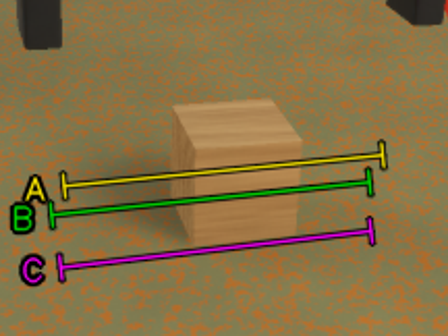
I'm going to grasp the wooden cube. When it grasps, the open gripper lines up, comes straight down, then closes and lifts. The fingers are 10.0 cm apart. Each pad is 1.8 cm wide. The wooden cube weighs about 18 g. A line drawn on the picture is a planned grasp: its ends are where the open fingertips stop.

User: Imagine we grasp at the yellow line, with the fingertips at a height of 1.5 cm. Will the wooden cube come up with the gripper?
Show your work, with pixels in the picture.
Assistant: Open fingertips: (64, 186) and (382, 155)
Way in: clear.
The fingers overlap it by 1.7 cm from their tips.
Width at the pads: 3.0 cm
Once gripped, the pads press on it head-on.
Weight: about 18 g
Center of mass: (233, 169), 0.2 cm horizontally from the middle of where it's gripped
The pads can hold that.
Answer: Yes
